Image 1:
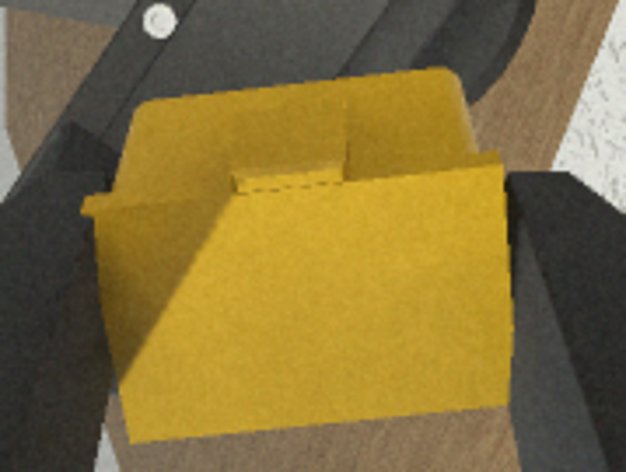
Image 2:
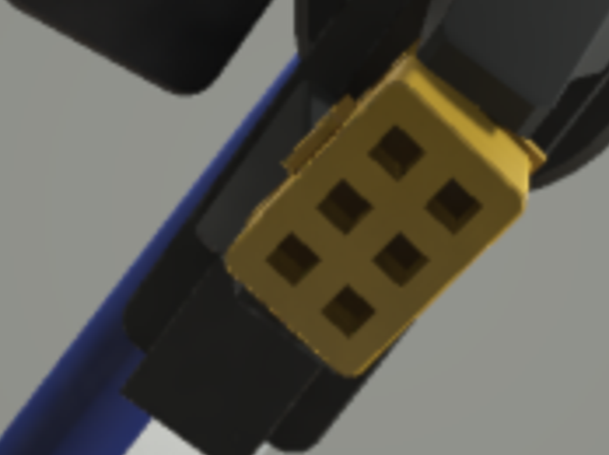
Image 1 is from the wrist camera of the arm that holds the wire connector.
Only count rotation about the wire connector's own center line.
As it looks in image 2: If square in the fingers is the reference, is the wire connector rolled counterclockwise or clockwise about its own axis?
Clockwise
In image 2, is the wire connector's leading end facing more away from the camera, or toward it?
Toward
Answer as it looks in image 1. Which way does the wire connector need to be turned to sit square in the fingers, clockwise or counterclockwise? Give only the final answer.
Clockwise
